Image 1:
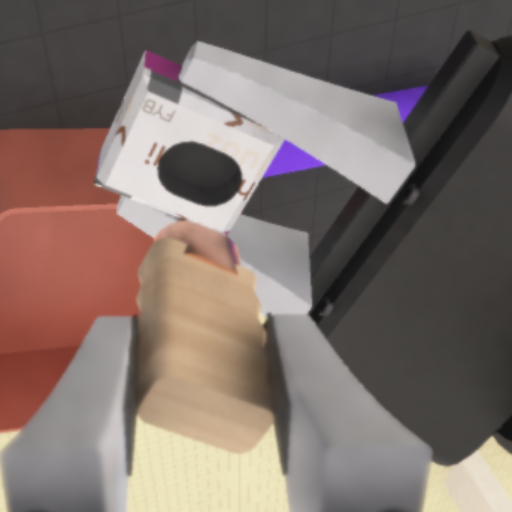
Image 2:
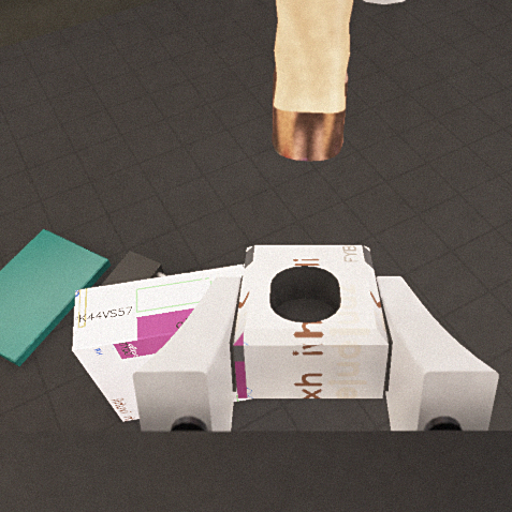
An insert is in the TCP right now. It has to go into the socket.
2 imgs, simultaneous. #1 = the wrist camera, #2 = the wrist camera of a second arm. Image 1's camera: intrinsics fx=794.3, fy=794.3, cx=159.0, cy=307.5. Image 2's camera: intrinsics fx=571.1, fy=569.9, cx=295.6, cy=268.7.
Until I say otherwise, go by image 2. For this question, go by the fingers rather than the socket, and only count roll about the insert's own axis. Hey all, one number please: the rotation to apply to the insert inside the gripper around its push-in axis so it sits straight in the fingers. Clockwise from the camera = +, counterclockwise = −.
-27.3°

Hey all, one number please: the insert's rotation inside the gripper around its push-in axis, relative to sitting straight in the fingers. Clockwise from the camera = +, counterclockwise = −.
27.3°

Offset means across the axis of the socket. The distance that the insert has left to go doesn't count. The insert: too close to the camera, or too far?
Too far

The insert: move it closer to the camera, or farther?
Closer

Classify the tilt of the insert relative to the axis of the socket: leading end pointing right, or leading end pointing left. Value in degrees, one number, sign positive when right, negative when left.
-2.1

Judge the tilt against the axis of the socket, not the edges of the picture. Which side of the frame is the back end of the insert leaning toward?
Right

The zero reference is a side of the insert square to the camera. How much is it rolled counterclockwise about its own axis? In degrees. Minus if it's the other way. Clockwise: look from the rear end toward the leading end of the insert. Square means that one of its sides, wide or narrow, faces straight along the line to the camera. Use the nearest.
0.6
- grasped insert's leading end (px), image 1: (195, 250)
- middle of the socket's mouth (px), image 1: (199, 175)
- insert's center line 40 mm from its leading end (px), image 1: (204, 395)
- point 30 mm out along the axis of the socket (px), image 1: (203, 252)
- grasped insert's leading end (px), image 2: (307, 142)
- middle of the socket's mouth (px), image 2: (305, 292)
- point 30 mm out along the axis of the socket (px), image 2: (306, 151)
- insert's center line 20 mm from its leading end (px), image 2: (313, 18)
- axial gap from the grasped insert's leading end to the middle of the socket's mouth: 30.9 mm
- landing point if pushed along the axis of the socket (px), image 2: (306, 287)
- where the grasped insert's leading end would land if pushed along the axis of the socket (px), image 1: (193, 171)
